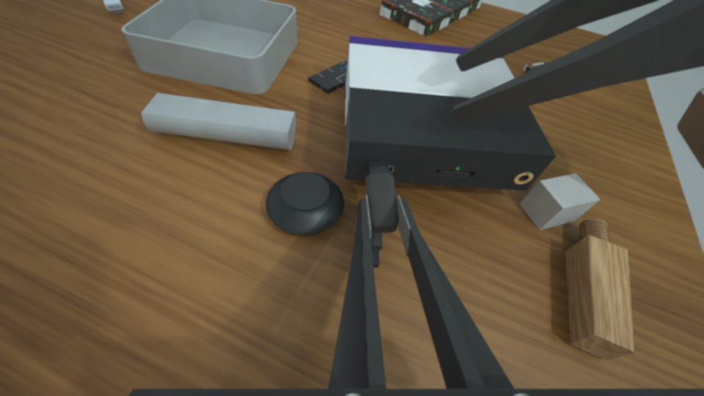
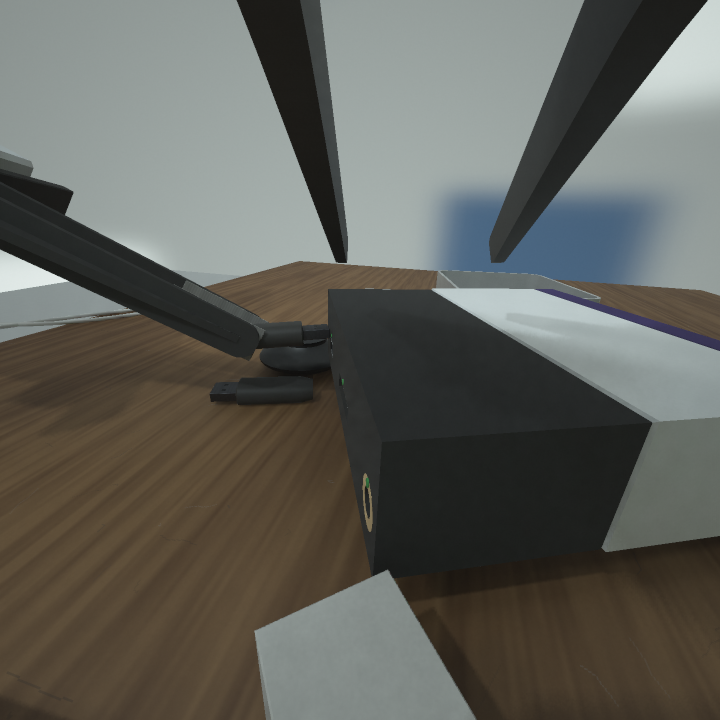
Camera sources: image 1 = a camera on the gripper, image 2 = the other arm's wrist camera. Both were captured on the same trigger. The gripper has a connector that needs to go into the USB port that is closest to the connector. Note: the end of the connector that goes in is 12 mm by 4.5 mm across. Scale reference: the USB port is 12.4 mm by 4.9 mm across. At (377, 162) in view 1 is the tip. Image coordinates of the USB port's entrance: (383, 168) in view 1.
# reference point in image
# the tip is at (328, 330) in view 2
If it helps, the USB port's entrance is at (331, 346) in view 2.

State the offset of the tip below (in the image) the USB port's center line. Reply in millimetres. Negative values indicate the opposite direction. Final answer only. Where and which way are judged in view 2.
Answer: -7.3
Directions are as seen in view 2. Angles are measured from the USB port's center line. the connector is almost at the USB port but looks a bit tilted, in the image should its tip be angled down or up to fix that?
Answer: its tip should be angled down.
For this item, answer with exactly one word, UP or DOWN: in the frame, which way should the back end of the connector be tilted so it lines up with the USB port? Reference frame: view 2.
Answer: UP
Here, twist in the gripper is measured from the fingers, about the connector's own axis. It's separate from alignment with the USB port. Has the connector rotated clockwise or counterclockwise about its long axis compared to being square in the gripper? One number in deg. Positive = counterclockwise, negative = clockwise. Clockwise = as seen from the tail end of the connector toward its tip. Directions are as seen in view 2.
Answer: 0
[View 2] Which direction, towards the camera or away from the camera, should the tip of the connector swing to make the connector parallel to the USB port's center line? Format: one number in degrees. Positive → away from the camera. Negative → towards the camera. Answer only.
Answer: -1
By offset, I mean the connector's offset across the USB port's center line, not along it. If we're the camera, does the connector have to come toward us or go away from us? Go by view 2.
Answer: toward us
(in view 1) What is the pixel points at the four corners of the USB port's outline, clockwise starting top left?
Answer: (374, 165), (393, 166), (391, 171), (373, 170)
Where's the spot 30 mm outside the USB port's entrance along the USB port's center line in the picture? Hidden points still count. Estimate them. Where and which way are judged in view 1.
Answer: (386, 206)
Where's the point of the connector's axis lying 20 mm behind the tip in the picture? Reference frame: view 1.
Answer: (380, 188)
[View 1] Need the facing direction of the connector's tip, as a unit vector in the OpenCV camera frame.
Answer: [-0.03, -0.82, 0.57]
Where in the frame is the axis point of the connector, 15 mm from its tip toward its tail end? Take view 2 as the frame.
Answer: (296, 333)
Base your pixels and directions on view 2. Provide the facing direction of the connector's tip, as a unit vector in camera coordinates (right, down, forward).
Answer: [0.98, -0.09, 0.18]
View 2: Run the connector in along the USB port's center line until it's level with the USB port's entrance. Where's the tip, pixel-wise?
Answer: (330, 330)
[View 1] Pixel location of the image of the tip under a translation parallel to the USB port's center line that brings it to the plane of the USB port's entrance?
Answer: (377, 161)
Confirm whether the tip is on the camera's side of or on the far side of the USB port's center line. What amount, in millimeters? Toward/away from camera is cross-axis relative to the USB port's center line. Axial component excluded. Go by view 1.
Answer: 7.0 mm to the camera's side
